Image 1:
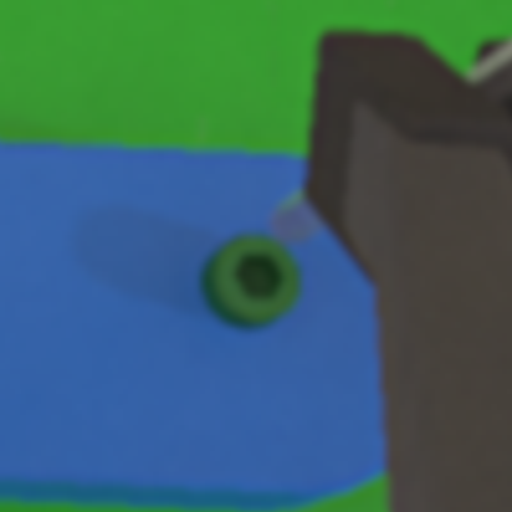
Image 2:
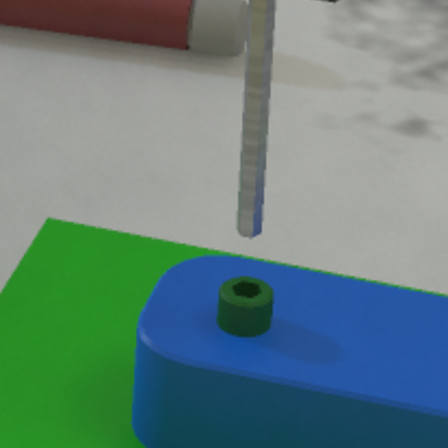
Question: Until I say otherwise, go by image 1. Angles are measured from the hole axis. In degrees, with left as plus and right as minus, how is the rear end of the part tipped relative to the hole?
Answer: -1.6°

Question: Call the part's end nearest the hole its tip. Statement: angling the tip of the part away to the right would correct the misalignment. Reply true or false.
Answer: true

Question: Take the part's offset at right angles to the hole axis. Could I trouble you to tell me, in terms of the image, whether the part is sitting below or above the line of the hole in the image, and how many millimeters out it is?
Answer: Above, 2.2 mm

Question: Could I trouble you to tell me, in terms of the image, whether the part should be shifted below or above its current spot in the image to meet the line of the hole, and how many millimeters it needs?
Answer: Below, 2.2 mm
